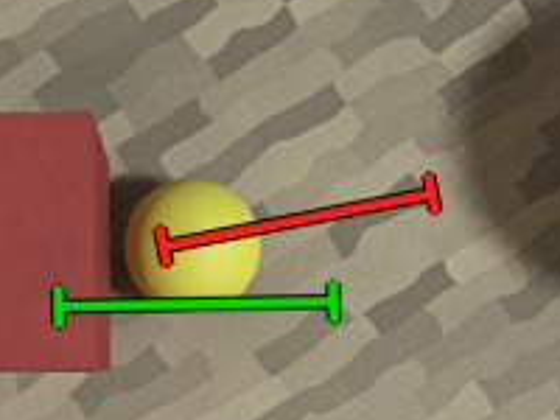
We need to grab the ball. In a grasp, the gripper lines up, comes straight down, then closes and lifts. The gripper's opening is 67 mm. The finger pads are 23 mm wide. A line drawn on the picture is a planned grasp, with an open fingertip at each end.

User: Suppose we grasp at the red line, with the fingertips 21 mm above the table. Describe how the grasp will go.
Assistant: A finger hits the ball on the way in.
